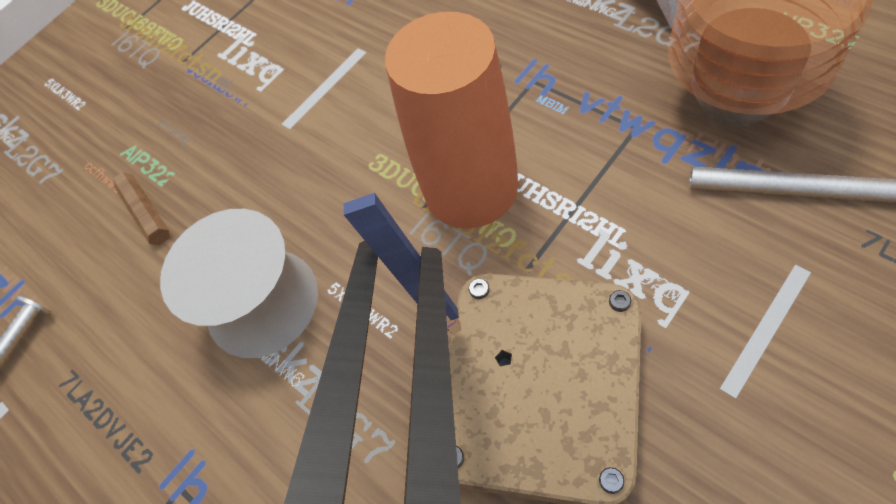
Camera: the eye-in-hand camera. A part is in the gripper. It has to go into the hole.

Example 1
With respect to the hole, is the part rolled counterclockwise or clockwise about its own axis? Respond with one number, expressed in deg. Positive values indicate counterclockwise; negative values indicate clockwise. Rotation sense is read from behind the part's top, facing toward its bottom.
18
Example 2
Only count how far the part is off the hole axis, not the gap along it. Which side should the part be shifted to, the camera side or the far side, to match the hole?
The camera side, 10.3 mm.
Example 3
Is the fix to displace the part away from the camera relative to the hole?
No
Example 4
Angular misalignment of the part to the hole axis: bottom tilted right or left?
Right
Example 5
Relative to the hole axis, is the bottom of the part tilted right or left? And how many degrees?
Right, 9°
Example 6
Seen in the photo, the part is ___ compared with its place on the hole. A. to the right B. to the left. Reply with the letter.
B
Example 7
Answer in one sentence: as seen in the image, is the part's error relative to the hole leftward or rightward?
Its error is leftward.
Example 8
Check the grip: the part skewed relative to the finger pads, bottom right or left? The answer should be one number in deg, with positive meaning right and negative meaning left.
27
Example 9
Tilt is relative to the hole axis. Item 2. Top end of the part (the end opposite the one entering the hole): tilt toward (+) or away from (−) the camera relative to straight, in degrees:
-9°
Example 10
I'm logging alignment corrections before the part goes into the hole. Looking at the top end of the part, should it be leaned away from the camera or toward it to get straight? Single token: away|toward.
toward
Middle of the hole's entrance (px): [503, 358]
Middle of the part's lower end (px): [454, 327]
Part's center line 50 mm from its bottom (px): [368, 215]
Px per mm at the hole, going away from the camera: 3.8
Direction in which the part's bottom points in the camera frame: [0.35, 0.53, 0.77]
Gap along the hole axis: 4.8 mm
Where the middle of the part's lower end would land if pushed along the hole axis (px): [457, 334]
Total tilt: 13°
